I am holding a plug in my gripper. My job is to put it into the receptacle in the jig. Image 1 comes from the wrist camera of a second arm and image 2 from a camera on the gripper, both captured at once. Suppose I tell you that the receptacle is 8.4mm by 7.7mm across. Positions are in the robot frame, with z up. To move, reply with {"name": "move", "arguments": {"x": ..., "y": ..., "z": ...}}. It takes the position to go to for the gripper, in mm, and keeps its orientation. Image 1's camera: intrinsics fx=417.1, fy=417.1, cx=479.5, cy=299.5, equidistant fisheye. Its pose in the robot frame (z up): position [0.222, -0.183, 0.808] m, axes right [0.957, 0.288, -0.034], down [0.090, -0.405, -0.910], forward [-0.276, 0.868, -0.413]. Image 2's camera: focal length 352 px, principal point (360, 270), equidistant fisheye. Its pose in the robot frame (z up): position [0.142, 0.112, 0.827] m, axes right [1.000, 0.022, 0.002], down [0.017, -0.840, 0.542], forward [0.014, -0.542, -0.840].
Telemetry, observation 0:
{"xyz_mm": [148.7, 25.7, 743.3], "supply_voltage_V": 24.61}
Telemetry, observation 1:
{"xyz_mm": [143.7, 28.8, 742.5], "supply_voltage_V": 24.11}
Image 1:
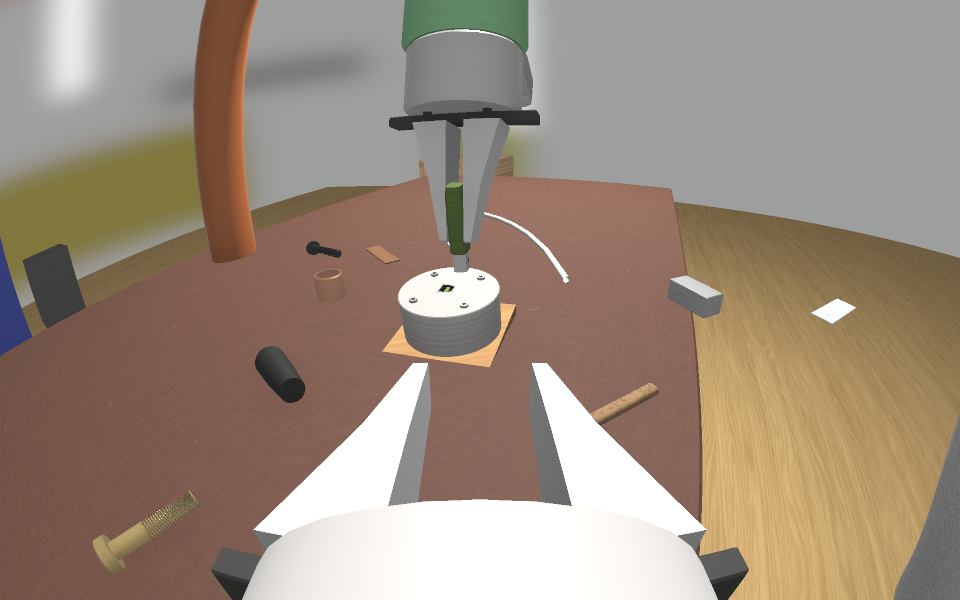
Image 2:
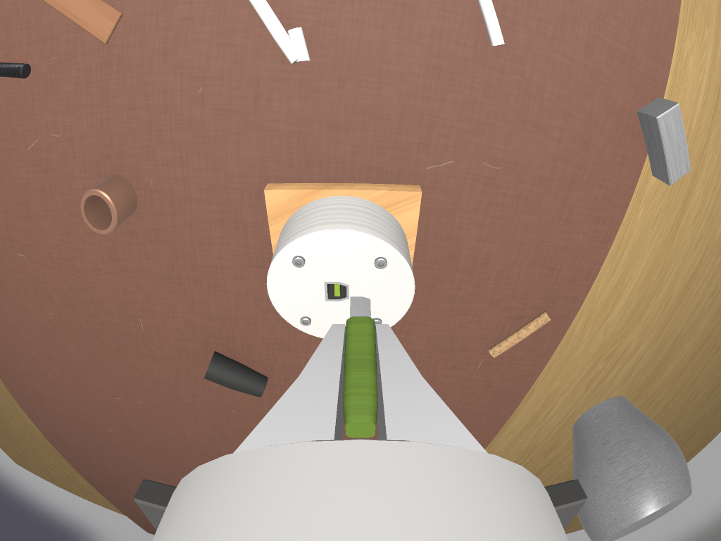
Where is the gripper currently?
[143.7, 28.8, 742.5]
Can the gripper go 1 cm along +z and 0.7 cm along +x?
{"name": "move", "arguments": {"x": 150.7, "y": 28.8, "z": 752.5}}
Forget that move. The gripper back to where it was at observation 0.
{"name": "move", "arguments": {"x": 148.7, "y": 25.7, "z": 743.3}}
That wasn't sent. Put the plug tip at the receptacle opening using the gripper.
{"name": "move", "arguments": {"x": 134.3, "y": 25.7, "z": 731.0}}
